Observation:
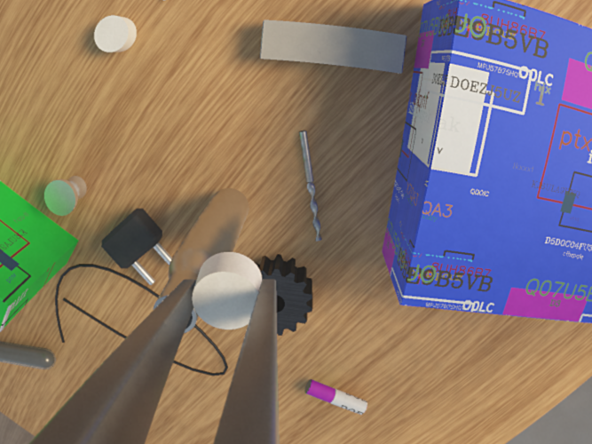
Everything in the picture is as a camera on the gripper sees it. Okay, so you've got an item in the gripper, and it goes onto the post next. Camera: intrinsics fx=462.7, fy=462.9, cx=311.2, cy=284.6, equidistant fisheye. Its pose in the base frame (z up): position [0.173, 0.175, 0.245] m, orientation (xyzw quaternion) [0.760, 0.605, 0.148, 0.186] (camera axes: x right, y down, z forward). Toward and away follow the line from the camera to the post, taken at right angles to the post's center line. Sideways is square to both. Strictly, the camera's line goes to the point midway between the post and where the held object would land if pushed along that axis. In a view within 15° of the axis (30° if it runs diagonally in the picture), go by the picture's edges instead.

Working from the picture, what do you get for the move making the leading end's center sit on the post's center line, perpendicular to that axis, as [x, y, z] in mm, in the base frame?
[10.1, -24.0, 0.0]

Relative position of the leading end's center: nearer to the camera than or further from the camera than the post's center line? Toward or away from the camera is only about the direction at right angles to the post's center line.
nearer

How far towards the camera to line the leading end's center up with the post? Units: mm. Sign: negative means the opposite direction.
-23.1

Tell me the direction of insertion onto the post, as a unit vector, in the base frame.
[0.00, 0.00, -1.00]

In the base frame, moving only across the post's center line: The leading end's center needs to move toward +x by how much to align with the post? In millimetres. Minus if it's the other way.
10.1

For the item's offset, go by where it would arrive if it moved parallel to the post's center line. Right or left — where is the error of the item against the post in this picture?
Right

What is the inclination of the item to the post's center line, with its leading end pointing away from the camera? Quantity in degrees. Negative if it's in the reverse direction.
-2.2

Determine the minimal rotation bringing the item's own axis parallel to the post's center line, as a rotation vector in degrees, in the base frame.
[2, -5, 0]

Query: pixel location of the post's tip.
[174, 315]

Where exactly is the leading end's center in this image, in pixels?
[230, 280]

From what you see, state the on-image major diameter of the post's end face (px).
46 px

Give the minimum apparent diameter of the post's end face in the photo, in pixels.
37 px

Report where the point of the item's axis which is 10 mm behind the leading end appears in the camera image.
[226, 297]

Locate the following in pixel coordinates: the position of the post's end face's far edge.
[167, 332]

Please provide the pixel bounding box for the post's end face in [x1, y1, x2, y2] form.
[152, 295, 196, 334]

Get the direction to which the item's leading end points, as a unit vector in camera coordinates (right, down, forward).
[-0.05, -0.52, 0.85]

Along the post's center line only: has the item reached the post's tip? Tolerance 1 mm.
no

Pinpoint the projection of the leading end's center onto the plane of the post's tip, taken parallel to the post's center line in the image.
[232, 274]

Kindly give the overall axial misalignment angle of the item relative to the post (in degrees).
5.0 degrees

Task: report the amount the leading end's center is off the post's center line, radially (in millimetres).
26.0 mm
